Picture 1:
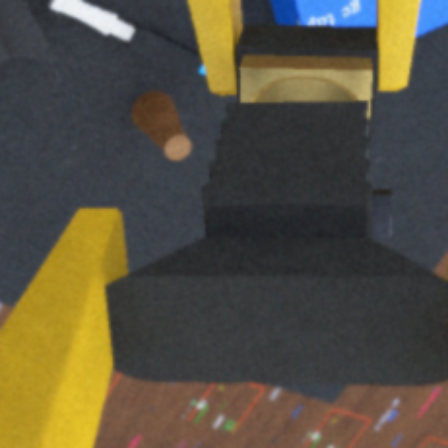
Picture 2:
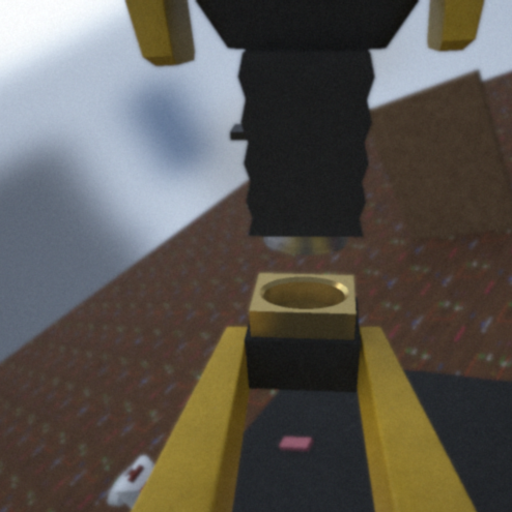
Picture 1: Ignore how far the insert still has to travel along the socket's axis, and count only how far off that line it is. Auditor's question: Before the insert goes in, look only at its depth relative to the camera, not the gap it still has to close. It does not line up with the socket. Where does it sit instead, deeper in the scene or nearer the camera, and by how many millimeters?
Deeper in the scene, 1 mm
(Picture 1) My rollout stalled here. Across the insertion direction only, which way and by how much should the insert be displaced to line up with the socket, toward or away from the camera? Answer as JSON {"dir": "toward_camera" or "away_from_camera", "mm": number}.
{"dir": "toward_camera", "mm": 1}
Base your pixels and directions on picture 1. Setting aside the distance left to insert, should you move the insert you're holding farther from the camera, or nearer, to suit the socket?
Nearer
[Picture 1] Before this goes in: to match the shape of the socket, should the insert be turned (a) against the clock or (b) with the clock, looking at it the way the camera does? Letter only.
b
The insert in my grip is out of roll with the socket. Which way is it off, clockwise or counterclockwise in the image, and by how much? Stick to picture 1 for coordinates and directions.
Counterclockwise, by 3°.
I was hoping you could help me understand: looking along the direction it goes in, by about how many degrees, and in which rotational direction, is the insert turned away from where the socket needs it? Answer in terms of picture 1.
3° counterclockwise
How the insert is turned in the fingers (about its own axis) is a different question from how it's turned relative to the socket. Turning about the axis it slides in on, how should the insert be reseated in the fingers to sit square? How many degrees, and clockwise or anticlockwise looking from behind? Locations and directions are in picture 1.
2 degrees clockwise
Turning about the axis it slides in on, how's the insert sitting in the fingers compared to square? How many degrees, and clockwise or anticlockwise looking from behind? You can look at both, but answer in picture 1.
2 degrees anticlockwise
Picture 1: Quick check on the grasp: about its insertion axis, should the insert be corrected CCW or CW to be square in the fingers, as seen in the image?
CW
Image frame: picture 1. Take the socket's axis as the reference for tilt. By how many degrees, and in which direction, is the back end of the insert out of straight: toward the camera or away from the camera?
2°, away from the camera
